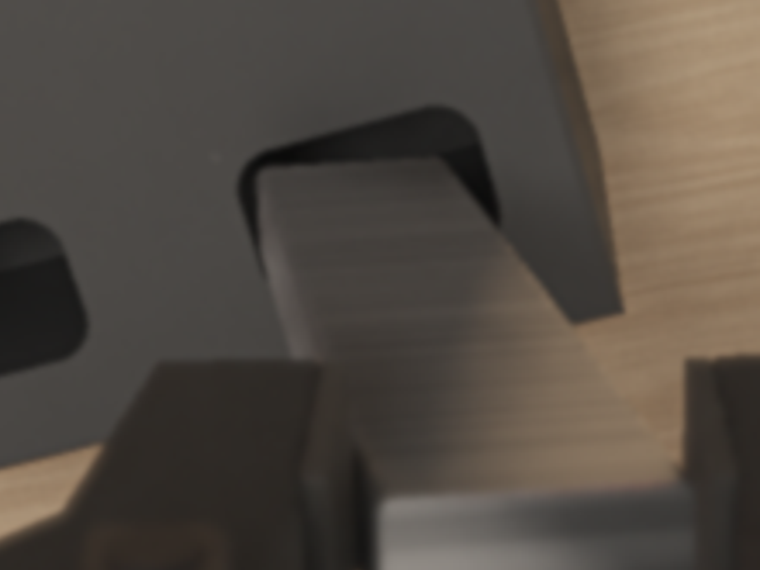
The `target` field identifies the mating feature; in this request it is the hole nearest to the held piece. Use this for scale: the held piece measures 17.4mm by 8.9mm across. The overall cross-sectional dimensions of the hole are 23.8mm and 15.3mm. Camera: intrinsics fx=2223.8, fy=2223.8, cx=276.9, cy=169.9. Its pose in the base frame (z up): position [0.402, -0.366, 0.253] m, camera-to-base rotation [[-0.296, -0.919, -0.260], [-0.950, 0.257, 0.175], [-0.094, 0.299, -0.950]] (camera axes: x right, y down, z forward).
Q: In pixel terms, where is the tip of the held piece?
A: [353, 209]

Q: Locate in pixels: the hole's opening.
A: [368, 202]

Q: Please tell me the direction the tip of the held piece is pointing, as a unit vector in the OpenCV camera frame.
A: [-0.08, -0.20, 0.98]

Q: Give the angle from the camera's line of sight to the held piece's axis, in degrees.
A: 14 degrees

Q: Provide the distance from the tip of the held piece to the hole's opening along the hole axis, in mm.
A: 7 mm

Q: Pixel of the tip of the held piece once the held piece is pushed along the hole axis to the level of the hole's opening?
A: [357, 187]

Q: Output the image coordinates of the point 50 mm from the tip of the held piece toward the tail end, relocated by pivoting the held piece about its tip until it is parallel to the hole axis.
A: [309, 435]

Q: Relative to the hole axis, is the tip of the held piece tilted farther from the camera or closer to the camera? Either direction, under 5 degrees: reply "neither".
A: farther

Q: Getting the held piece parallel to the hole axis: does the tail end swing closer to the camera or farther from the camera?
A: farther

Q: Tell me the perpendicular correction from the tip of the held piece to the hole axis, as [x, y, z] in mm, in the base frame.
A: [-1.7, -0.5, 0.0]

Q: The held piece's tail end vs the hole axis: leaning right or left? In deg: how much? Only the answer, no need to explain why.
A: right, 9 degrees

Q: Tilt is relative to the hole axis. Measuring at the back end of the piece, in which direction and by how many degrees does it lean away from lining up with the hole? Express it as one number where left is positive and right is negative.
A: -9°

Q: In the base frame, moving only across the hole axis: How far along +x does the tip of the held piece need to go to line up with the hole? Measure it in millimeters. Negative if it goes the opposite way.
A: -2

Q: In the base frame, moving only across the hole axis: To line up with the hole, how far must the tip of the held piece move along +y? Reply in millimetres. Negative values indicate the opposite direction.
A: -1

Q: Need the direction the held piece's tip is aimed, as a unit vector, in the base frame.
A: [-0.04, 0.19, -0.98]

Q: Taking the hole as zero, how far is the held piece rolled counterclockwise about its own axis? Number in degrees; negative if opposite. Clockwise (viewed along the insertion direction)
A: -14

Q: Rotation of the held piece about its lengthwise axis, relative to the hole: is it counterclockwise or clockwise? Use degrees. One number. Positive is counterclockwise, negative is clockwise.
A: -14

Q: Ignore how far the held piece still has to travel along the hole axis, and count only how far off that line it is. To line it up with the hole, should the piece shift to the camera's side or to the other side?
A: the other side

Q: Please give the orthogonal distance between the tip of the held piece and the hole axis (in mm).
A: 2 mm
